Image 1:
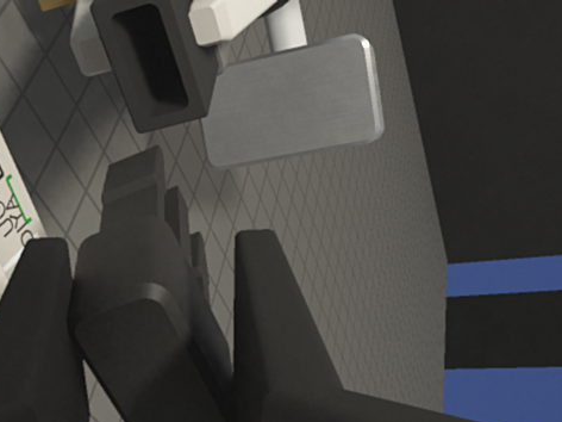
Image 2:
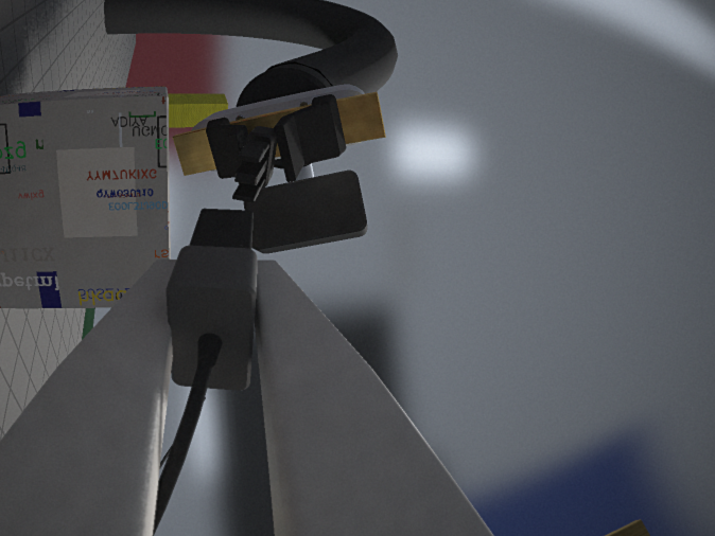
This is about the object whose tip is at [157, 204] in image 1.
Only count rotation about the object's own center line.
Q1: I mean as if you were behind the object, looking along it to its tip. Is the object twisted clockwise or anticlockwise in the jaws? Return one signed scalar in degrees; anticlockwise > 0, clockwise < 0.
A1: 21
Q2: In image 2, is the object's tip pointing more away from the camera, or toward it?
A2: toward
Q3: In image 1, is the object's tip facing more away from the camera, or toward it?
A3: away
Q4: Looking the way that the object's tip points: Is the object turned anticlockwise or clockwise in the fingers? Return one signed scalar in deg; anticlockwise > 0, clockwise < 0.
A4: 21
